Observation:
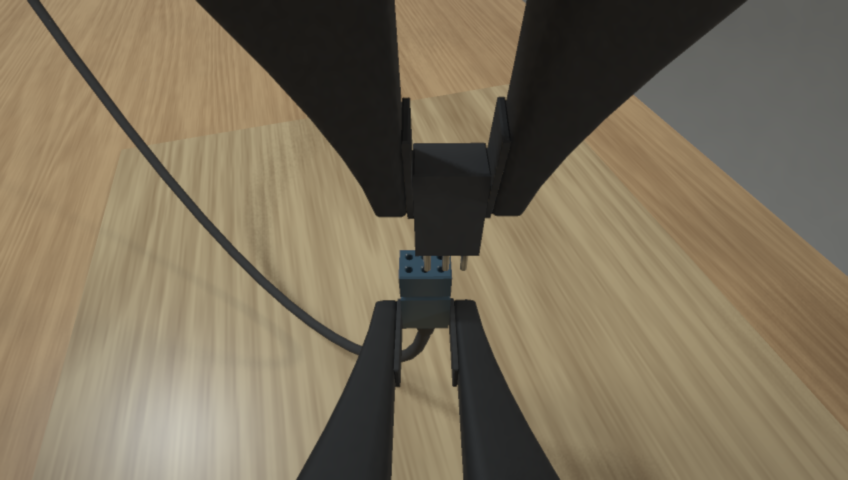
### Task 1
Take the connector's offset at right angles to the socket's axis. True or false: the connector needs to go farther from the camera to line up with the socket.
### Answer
True
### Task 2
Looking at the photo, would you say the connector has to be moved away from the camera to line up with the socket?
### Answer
Yes
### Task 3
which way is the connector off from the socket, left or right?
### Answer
right
